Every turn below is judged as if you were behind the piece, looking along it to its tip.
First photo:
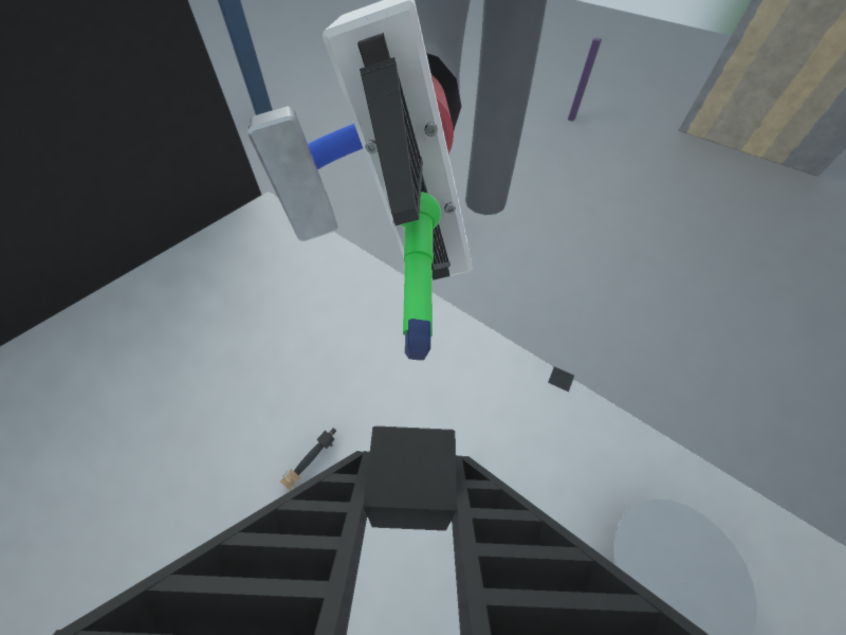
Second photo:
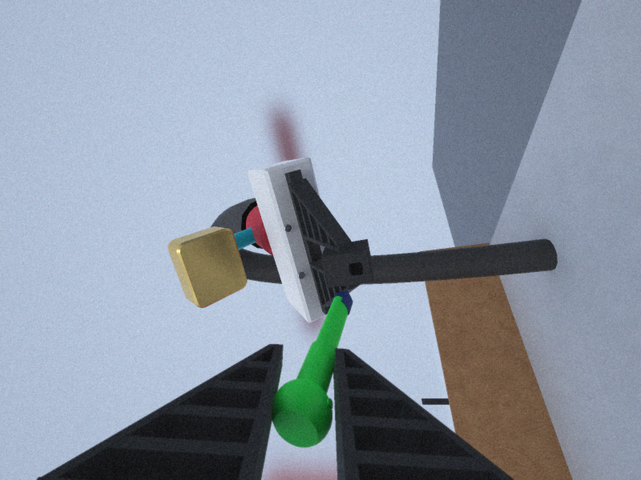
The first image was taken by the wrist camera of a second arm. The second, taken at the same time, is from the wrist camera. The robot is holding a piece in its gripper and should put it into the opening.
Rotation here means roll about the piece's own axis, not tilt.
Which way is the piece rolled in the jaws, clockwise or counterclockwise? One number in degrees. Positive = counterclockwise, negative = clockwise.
30.5
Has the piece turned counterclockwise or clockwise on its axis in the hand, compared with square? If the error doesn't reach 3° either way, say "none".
Counterclockwise
